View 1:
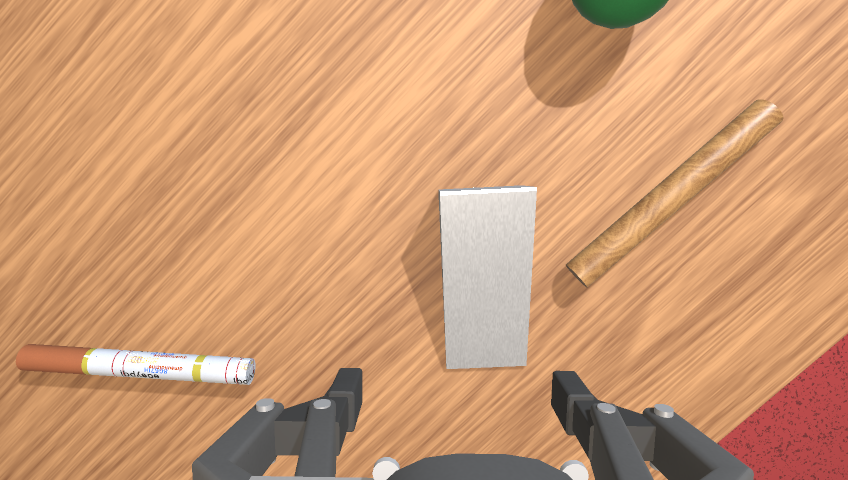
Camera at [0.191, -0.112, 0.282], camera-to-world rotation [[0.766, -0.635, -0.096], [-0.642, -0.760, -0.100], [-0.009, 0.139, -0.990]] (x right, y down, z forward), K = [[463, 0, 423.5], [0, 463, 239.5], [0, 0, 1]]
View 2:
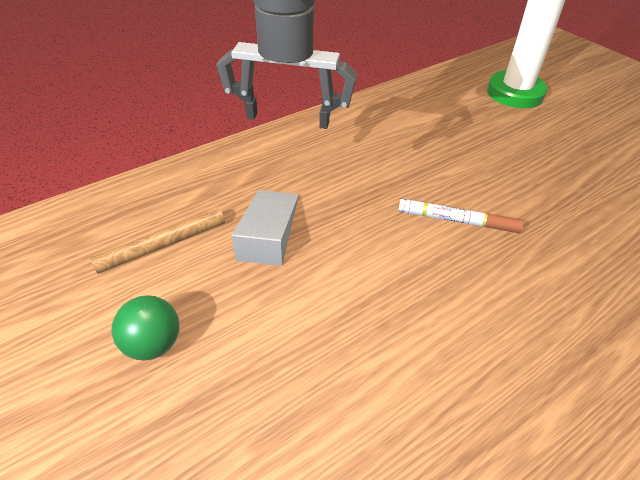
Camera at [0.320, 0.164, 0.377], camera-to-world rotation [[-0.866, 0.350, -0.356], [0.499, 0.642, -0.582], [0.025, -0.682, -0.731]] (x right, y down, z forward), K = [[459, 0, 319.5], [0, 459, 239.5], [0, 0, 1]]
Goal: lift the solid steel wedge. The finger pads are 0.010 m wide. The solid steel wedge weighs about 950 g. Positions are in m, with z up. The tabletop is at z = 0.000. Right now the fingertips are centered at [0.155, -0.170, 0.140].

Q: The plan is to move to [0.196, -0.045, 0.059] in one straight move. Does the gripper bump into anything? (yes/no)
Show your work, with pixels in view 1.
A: Path of the gripper's tip: [456, 387] to [343, 57]
Height above the table: 0.140 m to 0.059 m
Nothing is in the way.
Answer: no

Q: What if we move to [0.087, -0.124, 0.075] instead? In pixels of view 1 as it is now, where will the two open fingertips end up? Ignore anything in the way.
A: [208, 338] and [338, 340]

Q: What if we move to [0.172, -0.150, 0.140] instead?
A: [362, 306] and [556, 309]

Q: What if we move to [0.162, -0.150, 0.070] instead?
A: [368, 277] and [498, 279]

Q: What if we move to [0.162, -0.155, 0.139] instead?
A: [350, 337] and [540, 340]
